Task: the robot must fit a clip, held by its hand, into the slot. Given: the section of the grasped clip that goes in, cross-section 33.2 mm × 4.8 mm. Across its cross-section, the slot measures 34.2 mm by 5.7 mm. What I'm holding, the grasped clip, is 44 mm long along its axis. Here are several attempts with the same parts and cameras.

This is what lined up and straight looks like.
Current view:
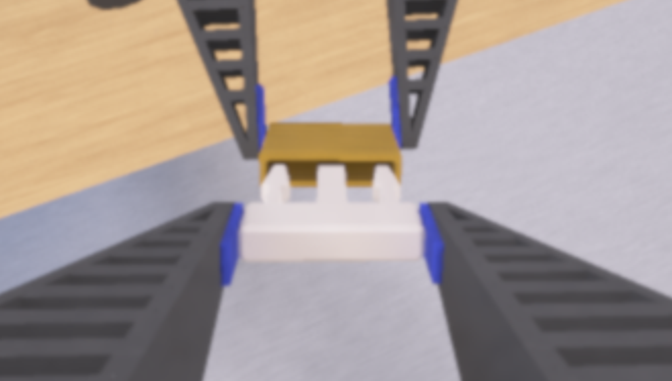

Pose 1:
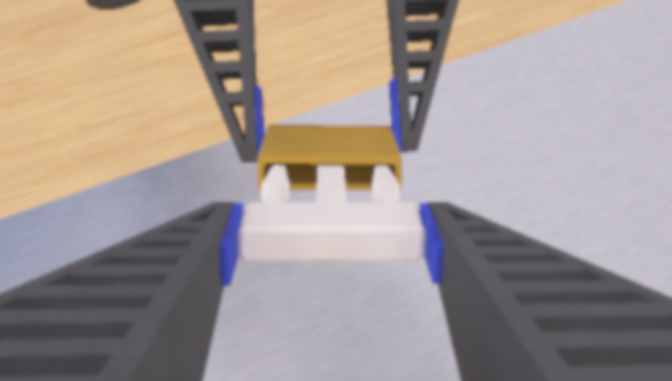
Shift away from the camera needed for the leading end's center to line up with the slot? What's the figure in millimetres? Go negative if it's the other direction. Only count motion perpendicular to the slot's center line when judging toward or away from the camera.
0.0
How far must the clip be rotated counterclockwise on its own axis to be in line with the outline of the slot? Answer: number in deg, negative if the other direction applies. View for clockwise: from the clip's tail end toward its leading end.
0
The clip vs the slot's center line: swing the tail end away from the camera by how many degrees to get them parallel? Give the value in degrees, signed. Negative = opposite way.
0
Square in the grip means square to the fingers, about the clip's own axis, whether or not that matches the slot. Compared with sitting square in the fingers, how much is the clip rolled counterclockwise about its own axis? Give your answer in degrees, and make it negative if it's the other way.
0
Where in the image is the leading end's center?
[330, 174]
